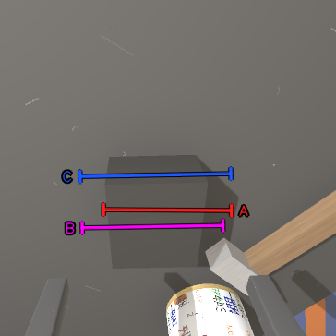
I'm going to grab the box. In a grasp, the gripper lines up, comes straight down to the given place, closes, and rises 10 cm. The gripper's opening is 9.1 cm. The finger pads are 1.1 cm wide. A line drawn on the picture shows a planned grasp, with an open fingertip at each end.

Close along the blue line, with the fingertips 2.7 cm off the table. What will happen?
It's held firmly, and lifts cleanly.
